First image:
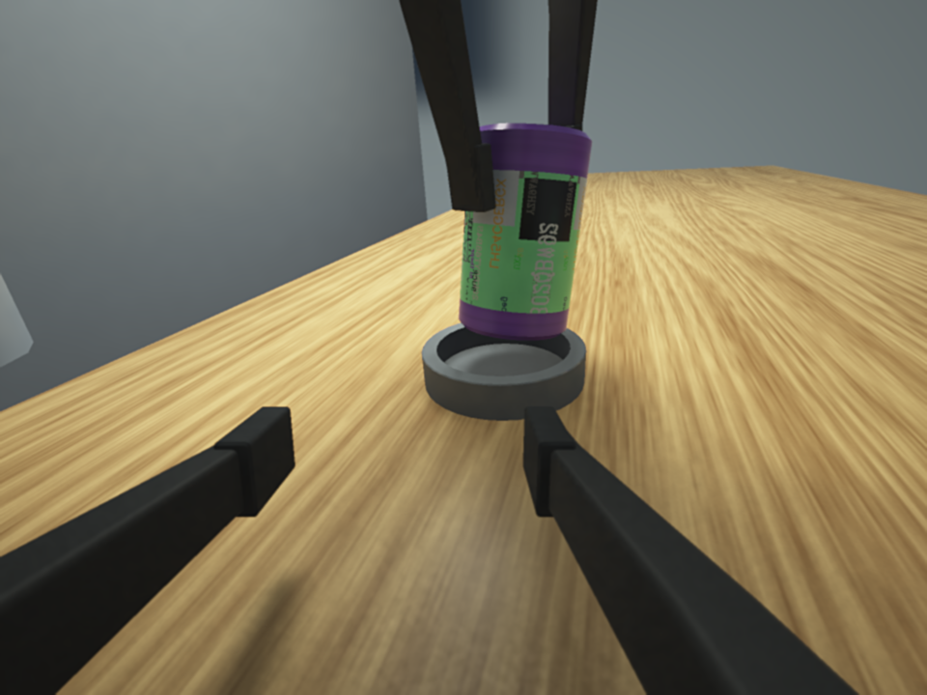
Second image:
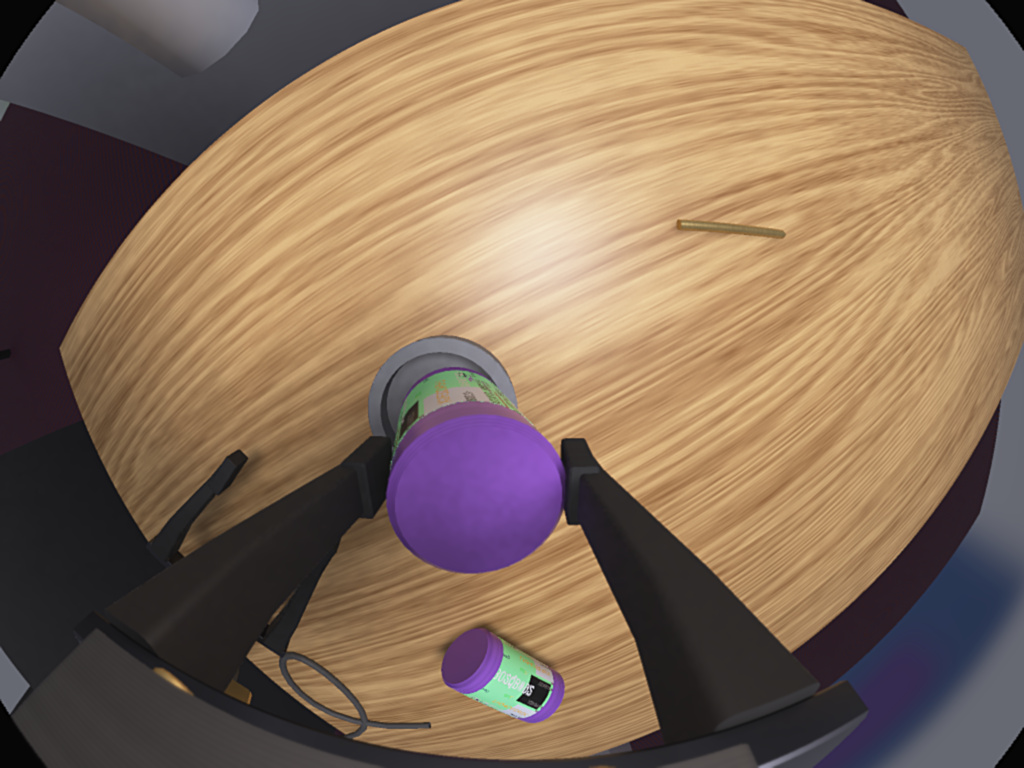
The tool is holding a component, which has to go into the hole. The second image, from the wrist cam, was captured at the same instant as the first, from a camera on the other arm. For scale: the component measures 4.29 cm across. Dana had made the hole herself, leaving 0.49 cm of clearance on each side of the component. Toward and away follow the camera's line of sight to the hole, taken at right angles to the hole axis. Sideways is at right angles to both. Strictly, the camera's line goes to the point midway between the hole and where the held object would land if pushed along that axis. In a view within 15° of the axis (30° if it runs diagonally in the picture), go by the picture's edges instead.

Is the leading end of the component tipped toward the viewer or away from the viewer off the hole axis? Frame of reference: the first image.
toward
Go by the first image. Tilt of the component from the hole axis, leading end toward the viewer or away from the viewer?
toward
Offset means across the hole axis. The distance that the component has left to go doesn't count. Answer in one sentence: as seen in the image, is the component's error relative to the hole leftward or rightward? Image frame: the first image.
Its error is rightward.
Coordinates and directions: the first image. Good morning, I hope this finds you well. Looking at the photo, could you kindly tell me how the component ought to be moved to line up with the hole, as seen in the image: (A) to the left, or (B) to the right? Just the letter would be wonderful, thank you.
A
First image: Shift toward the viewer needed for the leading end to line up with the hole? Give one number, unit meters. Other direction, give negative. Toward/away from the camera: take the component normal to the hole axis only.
0.004
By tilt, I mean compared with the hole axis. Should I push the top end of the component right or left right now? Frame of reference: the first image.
Left
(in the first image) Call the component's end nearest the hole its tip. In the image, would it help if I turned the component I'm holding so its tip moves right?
Yes
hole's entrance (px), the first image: (502, 345)
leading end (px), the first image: (511, 326)
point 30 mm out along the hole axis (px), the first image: (500, 271)
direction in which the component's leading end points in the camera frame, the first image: [-0.06, 0.95, 0.30]
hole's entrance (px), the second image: (441, 415)
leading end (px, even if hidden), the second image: (453, 419)
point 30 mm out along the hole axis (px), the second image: (430, 439)
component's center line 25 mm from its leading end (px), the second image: (459, 440)
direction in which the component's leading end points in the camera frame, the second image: [-0.25, -0.21, 0.94]
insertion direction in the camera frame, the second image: [-0.09, -0.21, 0.97]
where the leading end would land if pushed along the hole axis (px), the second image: (454, 415)
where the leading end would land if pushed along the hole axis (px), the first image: (511, 340)
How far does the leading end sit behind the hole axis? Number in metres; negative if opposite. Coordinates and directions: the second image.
-0.002
